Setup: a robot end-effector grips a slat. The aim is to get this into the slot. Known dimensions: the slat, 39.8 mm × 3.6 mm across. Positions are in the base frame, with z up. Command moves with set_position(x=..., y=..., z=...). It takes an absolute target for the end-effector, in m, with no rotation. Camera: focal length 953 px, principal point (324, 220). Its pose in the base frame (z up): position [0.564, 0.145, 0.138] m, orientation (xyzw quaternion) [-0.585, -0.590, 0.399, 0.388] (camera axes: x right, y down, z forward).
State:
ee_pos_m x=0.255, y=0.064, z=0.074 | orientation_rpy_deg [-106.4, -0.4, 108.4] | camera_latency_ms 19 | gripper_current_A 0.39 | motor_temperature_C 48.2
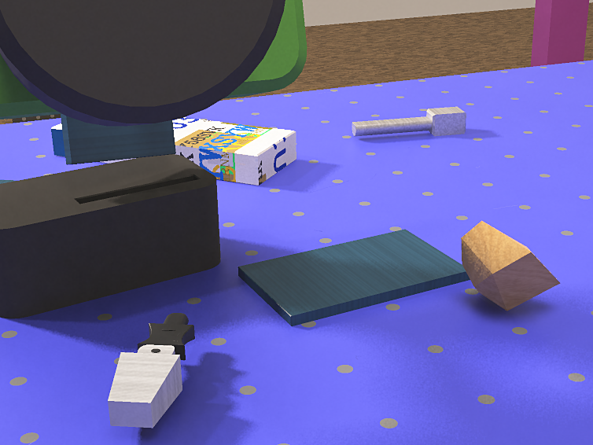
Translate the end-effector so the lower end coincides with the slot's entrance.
set_position(x=0.263, y=0.070, z=0.067)
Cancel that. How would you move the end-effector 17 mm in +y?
set_position(x=0.255, y=0.081, z=0.074)
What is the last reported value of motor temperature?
48.2 C
